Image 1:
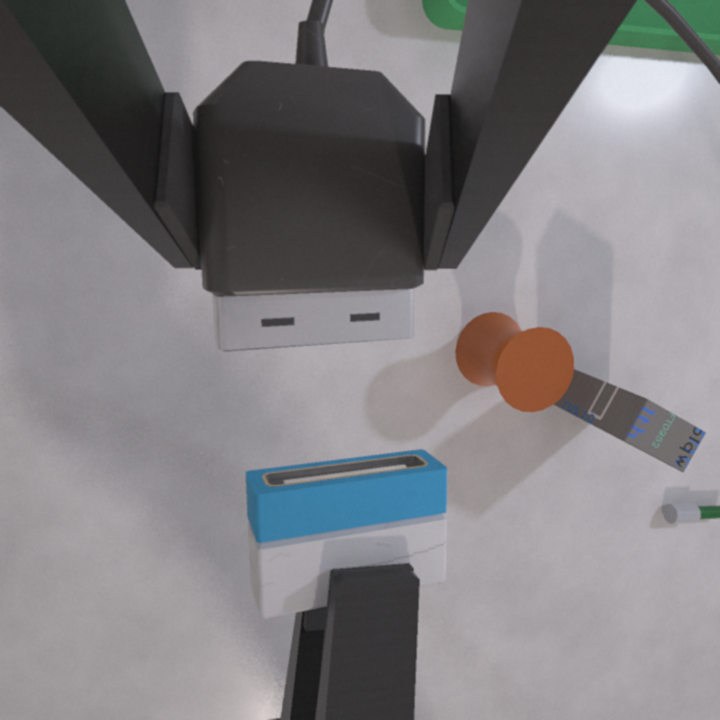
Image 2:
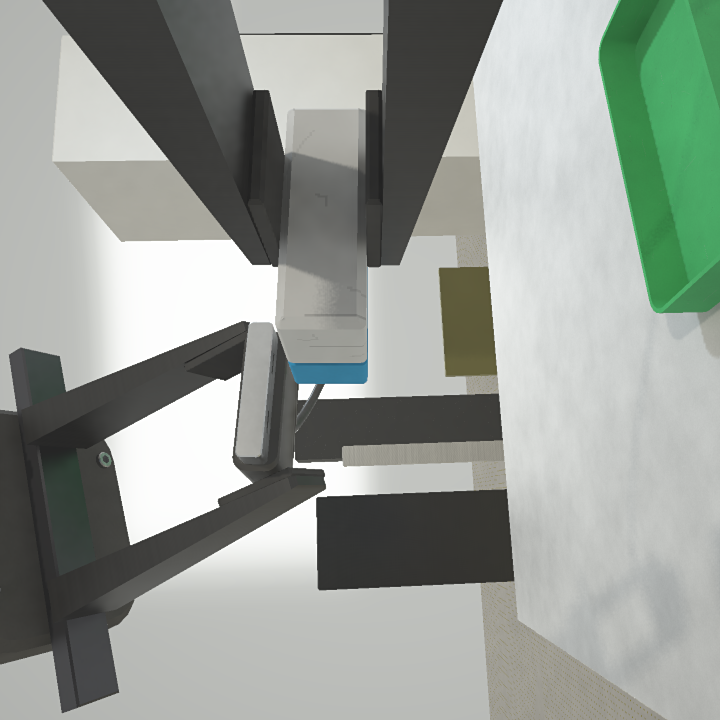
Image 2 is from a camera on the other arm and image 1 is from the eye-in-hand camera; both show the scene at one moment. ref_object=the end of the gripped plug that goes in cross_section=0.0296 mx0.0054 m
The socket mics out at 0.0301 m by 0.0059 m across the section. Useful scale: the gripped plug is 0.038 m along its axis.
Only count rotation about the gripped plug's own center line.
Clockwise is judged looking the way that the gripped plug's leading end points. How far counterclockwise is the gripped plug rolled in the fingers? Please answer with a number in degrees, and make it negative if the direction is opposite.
20.1
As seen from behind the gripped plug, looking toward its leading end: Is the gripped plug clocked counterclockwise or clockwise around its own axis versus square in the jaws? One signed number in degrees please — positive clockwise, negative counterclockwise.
-20.1
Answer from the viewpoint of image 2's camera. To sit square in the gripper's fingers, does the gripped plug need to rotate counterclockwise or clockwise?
counterclockwise
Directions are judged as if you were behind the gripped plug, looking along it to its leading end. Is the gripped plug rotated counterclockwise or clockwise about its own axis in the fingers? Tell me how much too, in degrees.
20.1° counterclockwise
